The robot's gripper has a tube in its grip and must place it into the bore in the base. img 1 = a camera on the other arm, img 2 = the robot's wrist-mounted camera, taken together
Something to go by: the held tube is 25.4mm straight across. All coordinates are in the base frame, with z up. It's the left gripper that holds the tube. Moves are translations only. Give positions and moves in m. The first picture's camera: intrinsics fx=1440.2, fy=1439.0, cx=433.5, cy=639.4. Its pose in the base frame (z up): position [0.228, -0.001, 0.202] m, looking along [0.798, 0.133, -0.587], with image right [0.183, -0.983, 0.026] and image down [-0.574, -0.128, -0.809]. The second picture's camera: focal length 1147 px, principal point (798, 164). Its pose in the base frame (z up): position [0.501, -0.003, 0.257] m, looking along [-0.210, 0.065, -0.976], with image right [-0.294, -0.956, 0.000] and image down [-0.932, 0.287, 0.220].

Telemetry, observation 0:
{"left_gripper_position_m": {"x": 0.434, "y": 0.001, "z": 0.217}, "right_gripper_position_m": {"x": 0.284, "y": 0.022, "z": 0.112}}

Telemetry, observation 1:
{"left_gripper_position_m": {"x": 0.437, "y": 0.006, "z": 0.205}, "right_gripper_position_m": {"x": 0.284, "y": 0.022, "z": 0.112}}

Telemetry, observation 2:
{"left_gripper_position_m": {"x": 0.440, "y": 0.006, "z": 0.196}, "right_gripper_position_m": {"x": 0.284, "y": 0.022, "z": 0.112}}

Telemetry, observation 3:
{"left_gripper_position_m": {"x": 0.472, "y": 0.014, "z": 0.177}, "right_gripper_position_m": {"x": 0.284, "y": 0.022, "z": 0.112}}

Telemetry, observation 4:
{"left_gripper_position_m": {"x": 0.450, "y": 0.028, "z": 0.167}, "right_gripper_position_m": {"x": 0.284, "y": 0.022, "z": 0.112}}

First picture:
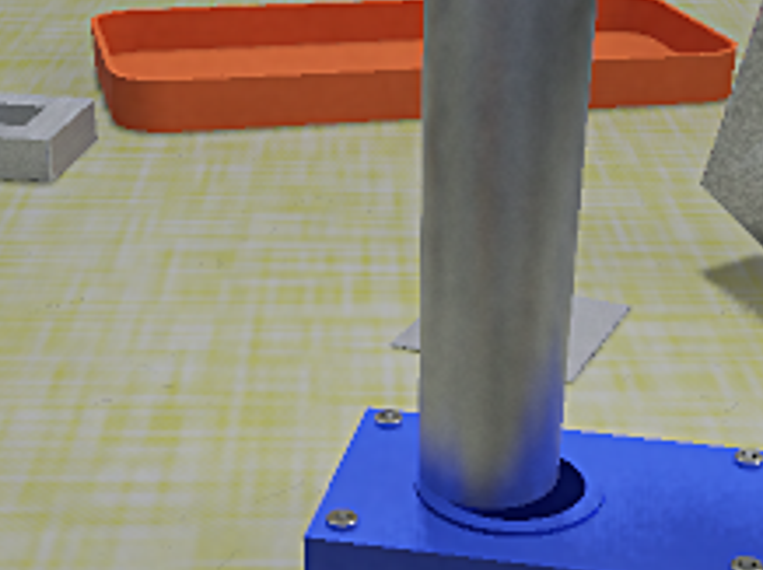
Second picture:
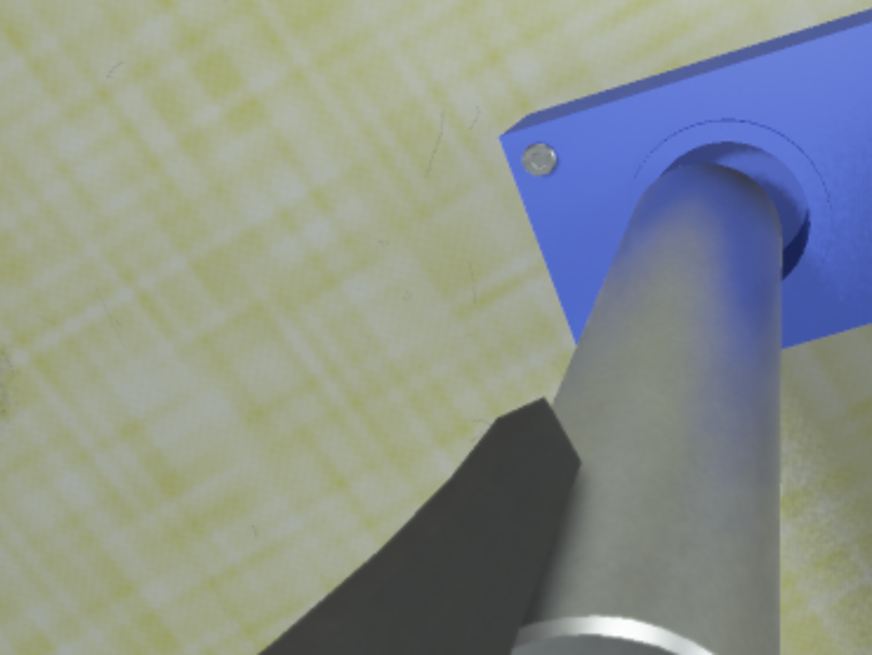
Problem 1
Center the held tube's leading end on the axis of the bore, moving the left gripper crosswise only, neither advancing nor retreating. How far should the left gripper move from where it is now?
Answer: {"x": 0.001, "y": -0.004, "z": 0.000}
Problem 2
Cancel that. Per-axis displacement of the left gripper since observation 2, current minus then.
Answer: {"x": 0.010, "y": 0.022, "z": -0.029}
